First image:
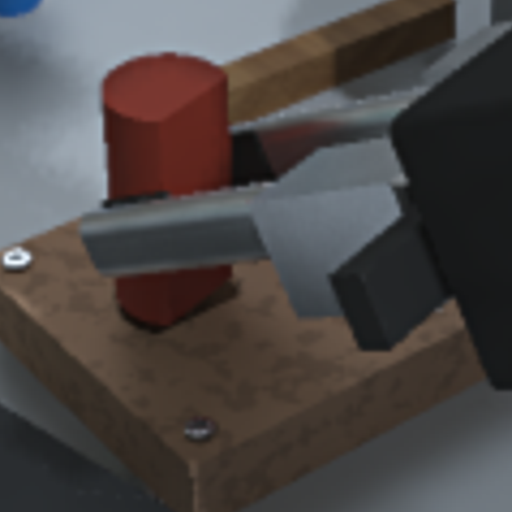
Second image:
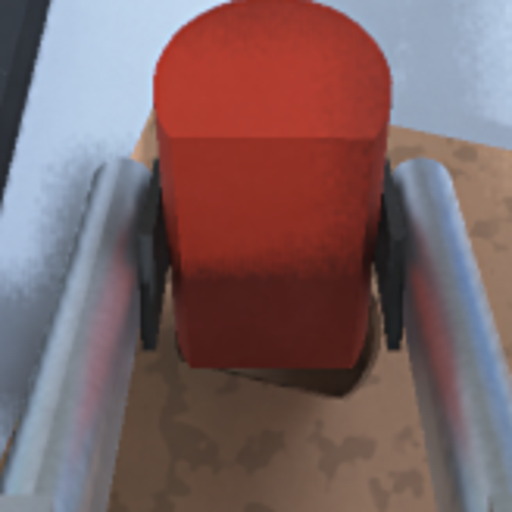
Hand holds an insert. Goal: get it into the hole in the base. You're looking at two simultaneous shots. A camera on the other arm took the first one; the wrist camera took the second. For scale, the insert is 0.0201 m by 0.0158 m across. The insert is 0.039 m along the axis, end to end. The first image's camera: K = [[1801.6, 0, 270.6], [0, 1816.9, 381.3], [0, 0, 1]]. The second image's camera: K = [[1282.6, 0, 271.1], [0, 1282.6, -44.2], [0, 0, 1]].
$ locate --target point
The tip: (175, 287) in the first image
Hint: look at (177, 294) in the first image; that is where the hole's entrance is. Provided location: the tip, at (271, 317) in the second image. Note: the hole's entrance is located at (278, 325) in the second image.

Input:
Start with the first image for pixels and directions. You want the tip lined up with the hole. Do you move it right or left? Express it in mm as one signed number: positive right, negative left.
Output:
0.3
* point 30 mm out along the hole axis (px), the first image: (168, 142)

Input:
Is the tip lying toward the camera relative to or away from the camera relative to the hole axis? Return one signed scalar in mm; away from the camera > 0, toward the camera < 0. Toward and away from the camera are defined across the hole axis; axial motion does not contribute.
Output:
-0.8

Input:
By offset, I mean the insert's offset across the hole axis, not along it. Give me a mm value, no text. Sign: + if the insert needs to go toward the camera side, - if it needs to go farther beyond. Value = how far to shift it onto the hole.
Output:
-0.8
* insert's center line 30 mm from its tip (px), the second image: (272, 144)
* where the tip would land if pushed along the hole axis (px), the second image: (270, 327)
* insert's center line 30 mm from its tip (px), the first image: (167, 134)

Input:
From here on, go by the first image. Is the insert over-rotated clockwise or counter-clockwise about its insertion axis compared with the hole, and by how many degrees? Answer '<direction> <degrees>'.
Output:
counter-clockwise 15.2

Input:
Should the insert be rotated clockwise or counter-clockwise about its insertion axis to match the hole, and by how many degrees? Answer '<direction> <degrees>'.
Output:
clockwise 15.2
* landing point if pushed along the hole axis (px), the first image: (175, 297)
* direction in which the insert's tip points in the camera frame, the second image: [0.00, 0.71, 0.71]
